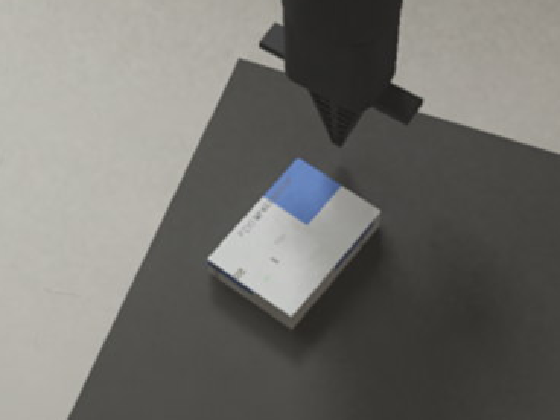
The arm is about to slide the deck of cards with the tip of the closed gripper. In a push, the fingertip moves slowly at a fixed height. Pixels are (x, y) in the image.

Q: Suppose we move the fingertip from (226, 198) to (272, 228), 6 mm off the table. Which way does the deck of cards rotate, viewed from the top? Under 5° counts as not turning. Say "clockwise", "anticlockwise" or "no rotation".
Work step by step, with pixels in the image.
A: In the image, it goes mostly right.
The center of mass is at (295, 241).
The push's line passes through the center of mass.
Pushing right, through the center of mass, slides it with almost no turn.
Answer: no rotation
